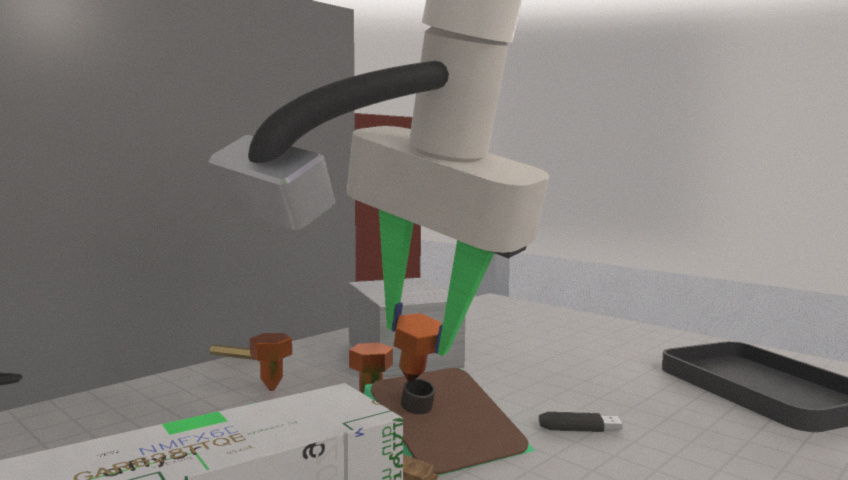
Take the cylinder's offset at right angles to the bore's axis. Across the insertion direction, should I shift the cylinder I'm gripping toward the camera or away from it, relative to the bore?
I should shift it toward the camera.
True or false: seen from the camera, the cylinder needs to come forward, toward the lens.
True
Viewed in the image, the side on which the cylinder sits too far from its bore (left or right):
Left
